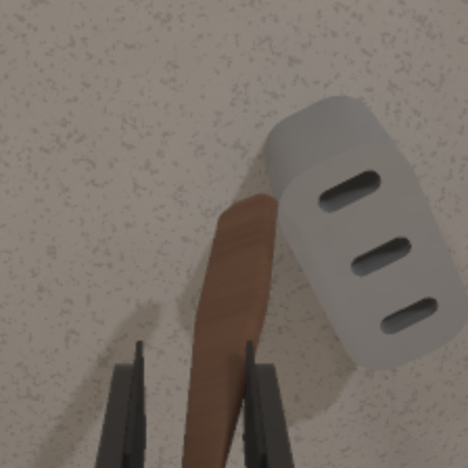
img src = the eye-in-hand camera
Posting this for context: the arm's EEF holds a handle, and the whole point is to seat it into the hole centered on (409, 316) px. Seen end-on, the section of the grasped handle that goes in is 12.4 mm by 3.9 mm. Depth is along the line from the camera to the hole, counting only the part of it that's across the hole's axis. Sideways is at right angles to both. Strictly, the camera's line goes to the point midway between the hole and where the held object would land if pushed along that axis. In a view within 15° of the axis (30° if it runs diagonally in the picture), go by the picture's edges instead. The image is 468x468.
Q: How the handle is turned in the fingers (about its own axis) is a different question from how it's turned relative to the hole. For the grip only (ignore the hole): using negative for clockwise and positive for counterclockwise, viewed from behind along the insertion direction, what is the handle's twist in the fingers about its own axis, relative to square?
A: 27°

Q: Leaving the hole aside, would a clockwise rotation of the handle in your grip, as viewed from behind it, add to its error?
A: No

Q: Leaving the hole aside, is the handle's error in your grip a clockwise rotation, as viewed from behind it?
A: No

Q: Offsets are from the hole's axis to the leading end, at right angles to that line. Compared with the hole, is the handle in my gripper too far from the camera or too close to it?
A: It's too close to the camera.

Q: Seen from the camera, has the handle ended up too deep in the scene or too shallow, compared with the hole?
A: Too shallow

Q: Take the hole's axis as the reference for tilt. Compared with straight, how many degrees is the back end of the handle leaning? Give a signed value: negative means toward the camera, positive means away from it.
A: +3°

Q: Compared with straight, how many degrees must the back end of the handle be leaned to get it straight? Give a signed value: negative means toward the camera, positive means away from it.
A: -3°

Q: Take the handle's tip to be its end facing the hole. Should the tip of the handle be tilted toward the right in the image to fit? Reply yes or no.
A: no

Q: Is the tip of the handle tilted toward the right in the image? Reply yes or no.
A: yes

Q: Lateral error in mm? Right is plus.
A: -23.2 mm

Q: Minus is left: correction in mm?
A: 23.2 mm
